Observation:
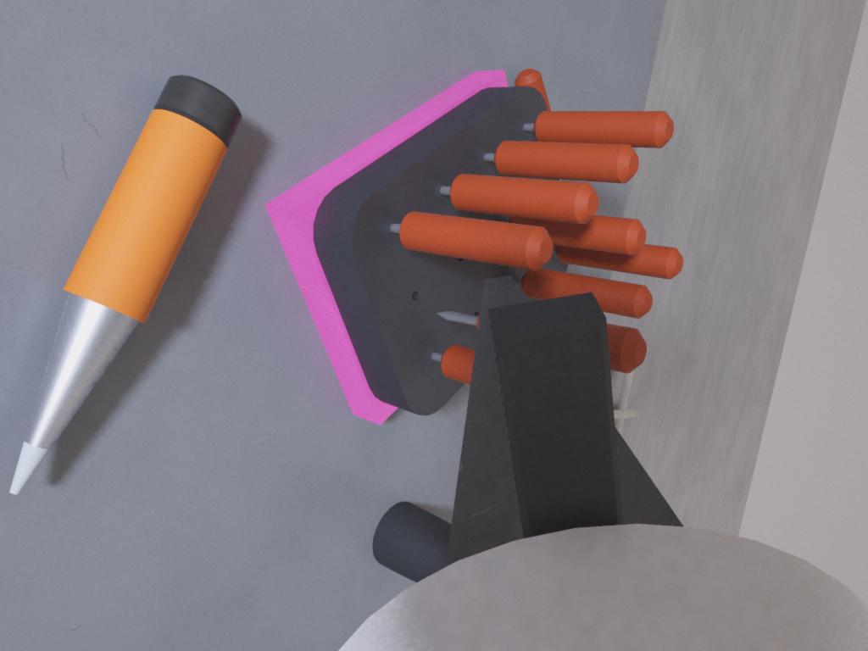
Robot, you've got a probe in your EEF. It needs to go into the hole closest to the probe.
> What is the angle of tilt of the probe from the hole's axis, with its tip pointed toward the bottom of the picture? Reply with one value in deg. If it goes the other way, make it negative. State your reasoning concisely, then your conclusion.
Tip at [437, 313]
50 mm back along its center line: [625, 349]
If it were straight, that would be at [626, 358]
The difference has a component of 7.8 px toward the top of the picture
At about 5.01 px/mm, that's 7.8 / 5.01 = 1.6 mm
Its back end leans asin(1.6 / 50) = 2° that way, so its tip points toward the bottom of the picture
So: 2
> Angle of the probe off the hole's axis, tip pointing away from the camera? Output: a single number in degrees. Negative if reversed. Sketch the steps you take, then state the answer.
Tip at [437, 313]
50 mm back along its center line: [625, 349]
If it were straight, that would be at [626, 358]
The difference has a component of 2.4 px nearer to the camera
At about 2.08 px/mm, that's 2.4 / 2.08 = 1.2 mm
Its back end leans asin(1.2 / 50) = 1° that way, so its tip points further from the camera
So: 1
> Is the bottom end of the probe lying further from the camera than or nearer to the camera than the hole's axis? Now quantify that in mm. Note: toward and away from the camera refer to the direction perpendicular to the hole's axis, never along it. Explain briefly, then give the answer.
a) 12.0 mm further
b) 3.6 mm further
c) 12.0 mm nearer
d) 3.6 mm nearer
Tip at [437, 313], hole at [415, 295]
Gap along the axis ≈ 11.3 mm
Pushed straight in, it lands at [403, 305]
Its miss has a component of 9.2 px nearer to the camera
Scale that way ≈ 2.57 px/mm
Offset = 9.2 / 2.57 = 3.6 mm
So: d
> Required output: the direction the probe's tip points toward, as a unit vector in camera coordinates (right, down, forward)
[-0.75, -0.16, 0.65]
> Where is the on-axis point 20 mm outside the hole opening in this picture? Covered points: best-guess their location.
[476, 309]
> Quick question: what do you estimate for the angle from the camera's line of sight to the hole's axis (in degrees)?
49 deg
